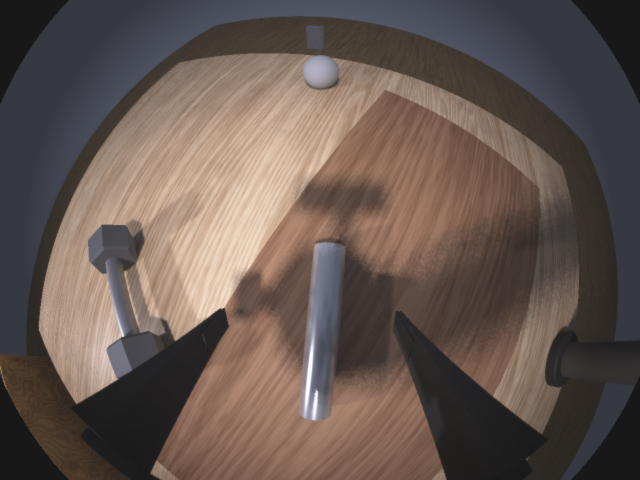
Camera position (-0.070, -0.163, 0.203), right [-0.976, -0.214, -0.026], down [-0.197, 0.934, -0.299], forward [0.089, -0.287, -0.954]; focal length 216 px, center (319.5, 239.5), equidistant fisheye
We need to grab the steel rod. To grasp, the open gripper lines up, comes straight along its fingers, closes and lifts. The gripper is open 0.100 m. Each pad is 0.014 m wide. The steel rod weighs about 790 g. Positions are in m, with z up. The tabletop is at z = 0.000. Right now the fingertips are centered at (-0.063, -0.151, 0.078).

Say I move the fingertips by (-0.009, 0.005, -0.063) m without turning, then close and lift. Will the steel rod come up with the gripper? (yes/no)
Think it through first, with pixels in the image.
Open fingertips: (266, 323) and (380, 323)
Their height above the table: 0.015 m
Way in: clear.
The fingers overlap it by 0.020 m from their tips.
Width at the pads: 0.029 m
Once gripped, the pads press on it about 5° from head-on.
Weight: about 790 g
Center of mass: (322, 334)
The pads can hold that.
Answer: yes

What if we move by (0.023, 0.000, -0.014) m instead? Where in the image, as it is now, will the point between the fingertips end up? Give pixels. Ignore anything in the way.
(274, 312)

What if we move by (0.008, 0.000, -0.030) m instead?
(300, 317)
